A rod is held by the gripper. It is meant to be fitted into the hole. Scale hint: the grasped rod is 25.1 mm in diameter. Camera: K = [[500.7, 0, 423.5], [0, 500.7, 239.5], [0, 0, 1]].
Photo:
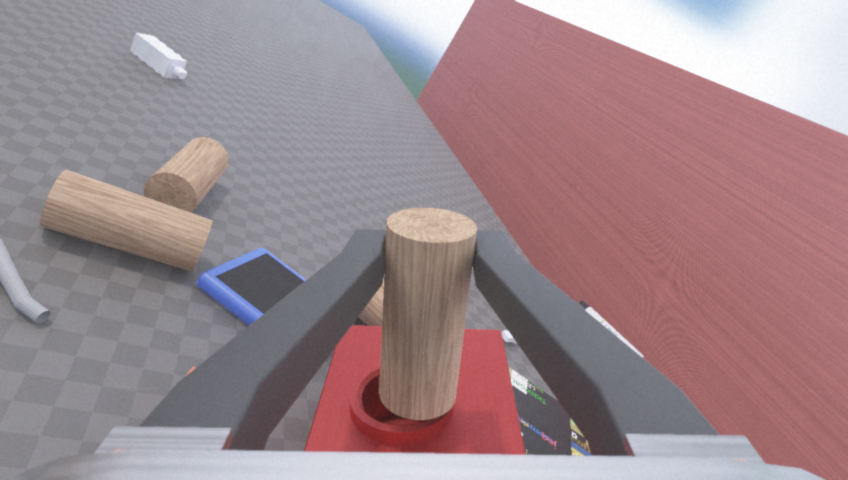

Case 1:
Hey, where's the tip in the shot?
(417, 391)
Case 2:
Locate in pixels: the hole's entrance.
(401, 392)
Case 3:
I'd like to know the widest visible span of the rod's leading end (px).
77 px
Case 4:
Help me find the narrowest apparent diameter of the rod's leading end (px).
52 px
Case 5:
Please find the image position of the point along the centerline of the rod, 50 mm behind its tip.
(429, 253)
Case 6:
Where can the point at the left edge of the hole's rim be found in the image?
(361, 392)
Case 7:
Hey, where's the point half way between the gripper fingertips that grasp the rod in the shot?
(429, 245)
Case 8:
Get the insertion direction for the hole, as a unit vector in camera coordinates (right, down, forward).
[-0.02, 0.91, 0.42]
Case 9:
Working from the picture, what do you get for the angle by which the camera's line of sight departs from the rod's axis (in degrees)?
49°
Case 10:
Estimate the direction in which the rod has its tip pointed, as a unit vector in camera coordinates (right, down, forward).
[-0.07, 0.91, 0.41]
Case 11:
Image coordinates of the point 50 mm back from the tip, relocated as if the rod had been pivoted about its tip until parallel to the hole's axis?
(420, 254)
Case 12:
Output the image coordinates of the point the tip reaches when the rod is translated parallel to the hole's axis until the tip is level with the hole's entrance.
(417, 394)
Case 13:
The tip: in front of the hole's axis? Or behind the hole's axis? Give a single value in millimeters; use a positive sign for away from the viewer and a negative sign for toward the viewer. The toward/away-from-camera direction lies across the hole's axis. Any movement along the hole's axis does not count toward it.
-1.0
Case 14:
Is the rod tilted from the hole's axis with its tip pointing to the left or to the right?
Left
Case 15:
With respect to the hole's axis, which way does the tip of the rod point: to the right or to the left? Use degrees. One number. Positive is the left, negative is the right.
3
